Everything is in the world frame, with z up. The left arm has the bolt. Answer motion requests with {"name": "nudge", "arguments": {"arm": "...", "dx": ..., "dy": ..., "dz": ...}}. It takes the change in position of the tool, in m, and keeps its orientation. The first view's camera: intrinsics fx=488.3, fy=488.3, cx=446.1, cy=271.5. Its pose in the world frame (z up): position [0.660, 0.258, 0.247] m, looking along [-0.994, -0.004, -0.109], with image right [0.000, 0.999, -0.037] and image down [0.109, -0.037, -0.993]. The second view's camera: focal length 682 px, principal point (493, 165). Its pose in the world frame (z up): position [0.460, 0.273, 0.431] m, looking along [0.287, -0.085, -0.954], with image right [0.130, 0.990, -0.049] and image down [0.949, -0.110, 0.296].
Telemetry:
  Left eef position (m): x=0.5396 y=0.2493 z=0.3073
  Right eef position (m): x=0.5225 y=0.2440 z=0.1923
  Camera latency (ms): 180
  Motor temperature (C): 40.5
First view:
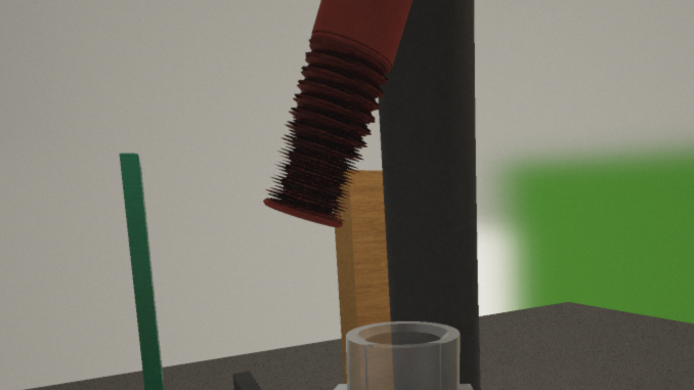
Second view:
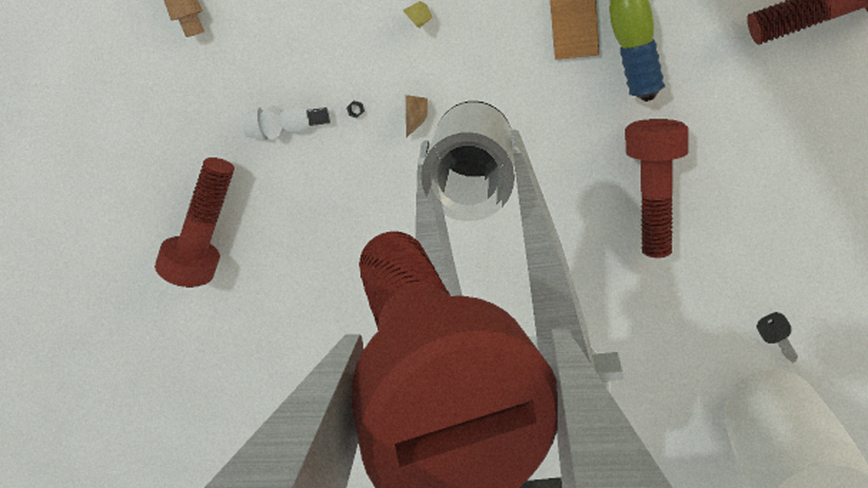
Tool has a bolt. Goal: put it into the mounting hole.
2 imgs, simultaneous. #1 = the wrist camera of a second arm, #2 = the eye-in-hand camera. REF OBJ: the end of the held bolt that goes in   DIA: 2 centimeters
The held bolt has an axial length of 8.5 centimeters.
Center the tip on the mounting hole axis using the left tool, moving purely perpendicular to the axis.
{"name": "nudge", "arguments": {"arm": "left", "dx": -0.0128, "dy": 0.0229, "dz": -0.0009}}
